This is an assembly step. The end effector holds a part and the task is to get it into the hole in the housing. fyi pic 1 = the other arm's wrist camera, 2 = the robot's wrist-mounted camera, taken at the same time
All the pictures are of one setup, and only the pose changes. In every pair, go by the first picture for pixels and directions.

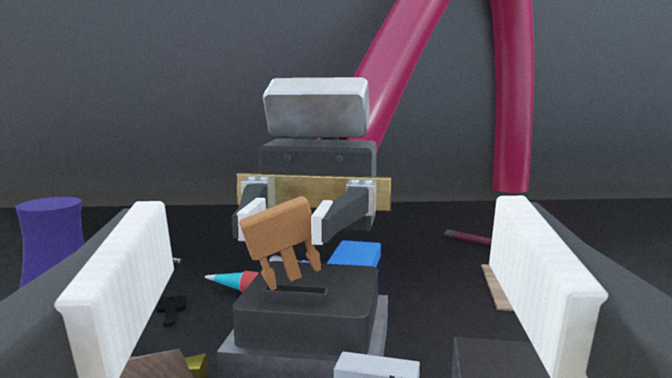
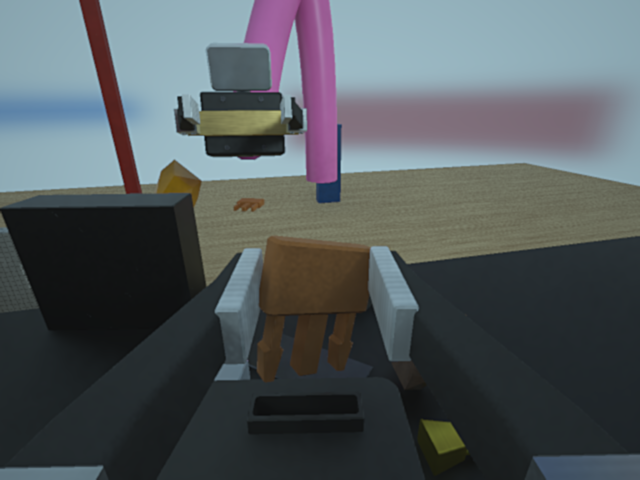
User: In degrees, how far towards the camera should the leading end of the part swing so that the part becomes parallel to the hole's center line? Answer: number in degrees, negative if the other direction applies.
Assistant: 12

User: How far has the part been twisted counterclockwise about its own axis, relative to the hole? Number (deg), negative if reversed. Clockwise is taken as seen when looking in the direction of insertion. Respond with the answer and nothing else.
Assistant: 29

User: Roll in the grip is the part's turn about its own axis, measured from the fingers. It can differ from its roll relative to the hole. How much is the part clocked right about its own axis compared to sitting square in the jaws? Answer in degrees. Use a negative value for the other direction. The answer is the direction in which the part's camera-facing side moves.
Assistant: 30
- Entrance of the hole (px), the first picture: [295, 288]

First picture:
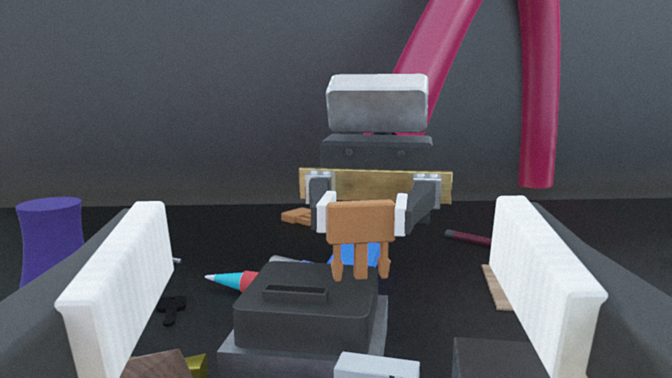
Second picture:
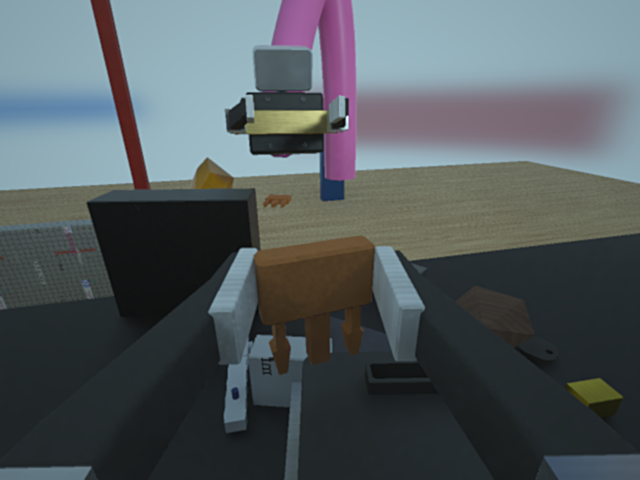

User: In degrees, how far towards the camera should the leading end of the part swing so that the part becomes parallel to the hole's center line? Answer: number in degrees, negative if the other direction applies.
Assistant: 0

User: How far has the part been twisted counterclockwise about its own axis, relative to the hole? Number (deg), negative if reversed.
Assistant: 19

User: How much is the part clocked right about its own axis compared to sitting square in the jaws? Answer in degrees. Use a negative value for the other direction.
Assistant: 19
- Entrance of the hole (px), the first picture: [295, 288]

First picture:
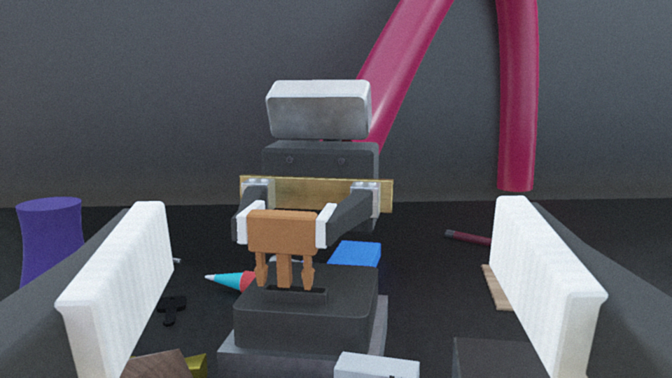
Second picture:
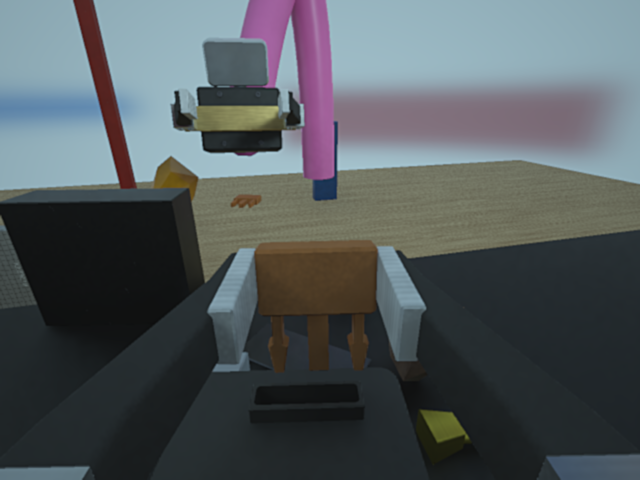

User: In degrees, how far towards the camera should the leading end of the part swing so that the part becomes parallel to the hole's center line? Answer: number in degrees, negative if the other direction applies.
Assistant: 7

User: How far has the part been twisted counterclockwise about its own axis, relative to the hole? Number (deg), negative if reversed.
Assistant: -1

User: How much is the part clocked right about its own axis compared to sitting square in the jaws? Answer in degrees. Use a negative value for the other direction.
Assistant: 0
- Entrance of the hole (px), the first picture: [295, 288]

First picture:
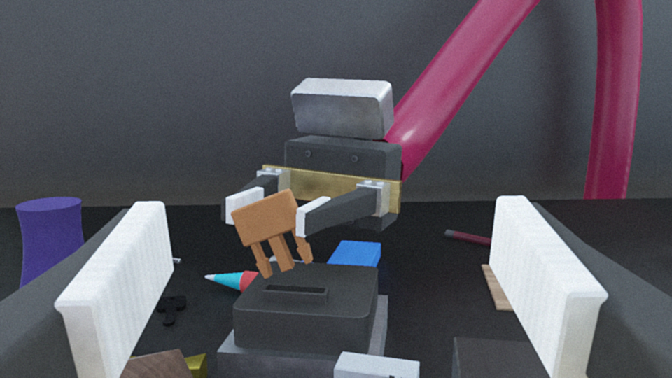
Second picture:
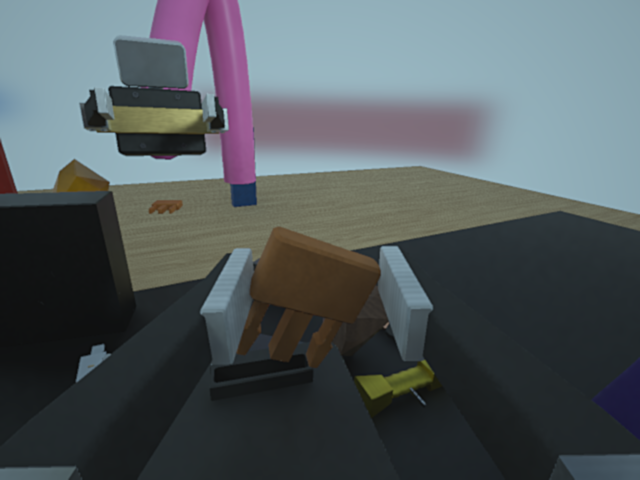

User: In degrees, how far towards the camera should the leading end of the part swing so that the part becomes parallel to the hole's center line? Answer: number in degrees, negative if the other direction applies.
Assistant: -9

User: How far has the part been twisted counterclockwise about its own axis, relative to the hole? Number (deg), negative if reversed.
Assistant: -1

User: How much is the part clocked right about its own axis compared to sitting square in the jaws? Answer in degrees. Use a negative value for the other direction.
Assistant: 14
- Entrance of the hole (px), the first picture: [295, 288]
